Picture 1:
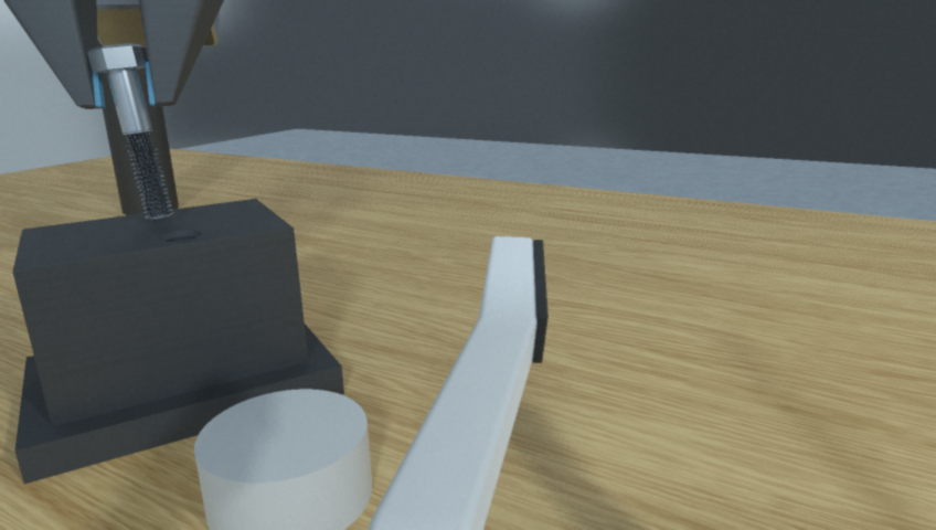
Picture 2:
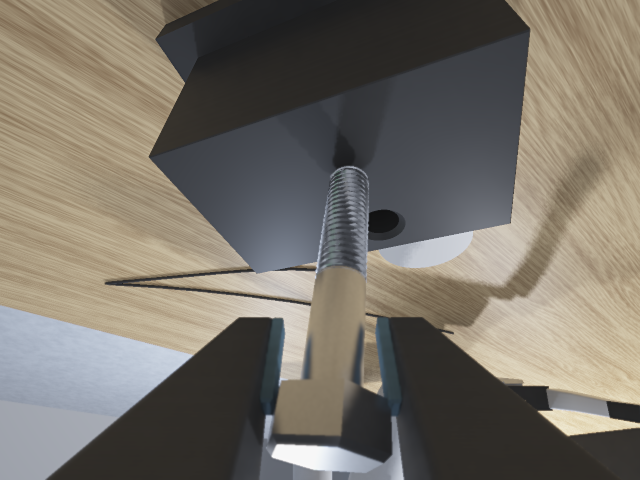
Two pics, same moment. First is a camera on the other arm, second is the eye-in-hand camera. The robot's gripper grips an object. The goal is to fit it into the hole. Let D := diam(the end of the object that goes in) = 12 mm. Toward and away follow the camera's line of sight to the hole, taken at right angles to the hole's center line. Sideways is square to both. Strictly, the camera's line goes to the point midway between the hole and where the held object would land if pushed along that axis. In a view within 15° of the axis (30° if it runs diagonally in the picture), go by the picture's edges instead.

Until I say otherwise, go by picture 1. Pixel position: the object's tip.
(160, 216)

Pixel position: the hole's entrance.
(180, 235)

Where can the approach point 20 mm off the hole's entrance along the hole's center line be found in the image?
(172, 188)

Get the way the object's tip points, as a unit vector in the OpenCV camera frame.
[0.14, 0.96, 0.26]

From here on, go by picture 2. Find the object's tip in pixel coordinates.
(349, 181)

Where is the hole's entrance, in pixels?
(381, 225)

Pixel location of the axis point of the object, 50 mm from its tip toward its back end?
(335, 333)

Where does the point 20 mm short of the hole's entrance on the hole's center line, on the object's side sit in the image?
(387, 273)

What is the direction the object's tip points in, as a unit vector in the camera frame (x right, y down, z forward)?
[0.11, -0.73, 0.67]

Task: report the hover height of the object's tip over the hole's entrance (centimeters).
0.29 cm

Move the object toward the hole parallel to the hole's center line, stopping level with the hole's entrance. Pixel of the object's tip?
(349, 174)

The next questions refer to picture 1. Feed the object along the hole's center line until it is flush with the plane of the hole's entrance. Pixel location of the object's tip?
(161, 223)

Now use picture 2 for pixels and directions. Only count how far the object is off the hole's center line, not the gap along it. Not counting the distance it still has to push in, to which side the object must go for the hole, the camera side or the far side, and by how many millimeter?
To the far side, 25.8 mm.

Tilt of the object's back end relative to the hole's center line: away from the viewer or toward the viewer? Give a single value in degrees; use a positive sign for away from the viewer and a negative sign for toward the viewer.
-5

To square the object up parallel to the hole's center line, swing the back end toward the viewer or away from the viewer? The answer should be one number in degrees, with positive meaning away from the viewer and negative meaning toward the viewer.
5

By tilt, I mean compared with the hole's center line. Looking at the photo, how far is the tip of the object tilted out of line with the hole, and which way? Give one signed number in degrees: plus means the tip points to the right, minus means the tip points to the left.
5°

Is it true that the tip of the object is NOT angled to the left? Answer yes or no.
yes
